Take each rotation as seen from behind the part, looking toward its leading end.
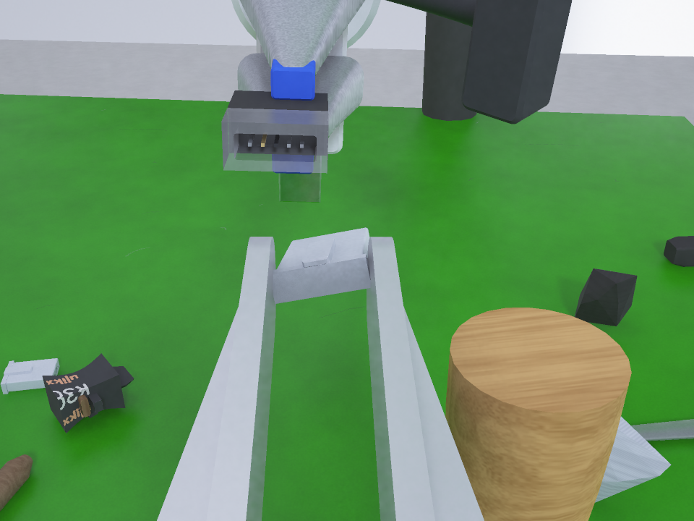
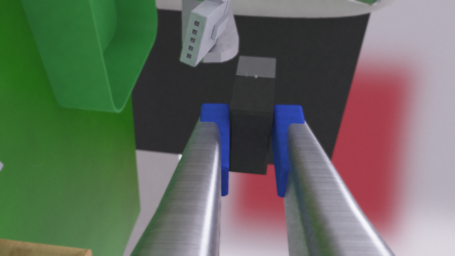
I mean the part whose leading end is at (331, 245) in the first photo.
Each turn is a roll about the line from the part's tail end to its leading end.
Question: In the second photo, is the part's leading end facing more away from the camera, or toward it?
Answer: toward
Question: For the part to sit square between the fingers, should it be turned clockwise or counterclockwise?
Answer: clockwise
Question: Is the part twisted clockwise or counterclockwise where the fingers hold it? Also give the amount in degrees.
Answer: counterclockwise, 12°
